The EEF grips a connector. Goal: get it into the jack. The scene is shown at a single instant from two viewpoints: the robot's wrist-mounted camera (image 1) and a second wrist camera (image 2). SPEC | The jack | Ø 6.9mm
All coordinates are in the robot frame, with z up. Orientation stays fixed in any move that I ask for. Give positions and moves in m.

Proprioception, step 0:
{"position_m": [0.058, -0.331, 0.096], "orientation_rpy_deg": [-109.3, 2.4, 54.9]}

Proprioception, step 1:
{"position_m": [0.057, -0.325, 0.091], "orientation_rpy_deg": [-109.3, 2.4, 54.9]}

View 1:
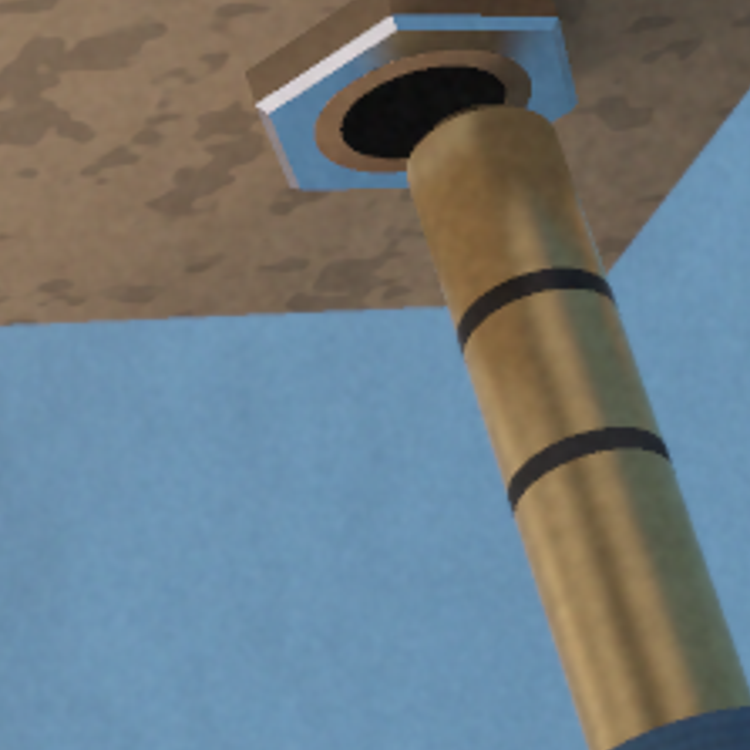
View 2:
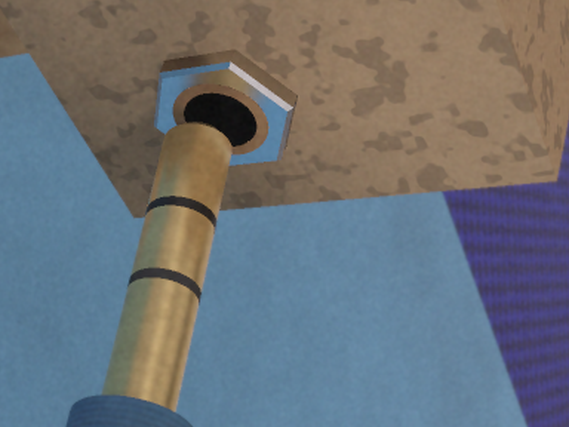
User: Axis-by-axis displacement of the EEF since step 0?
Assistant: [-0.001, 0.006, -0.005]
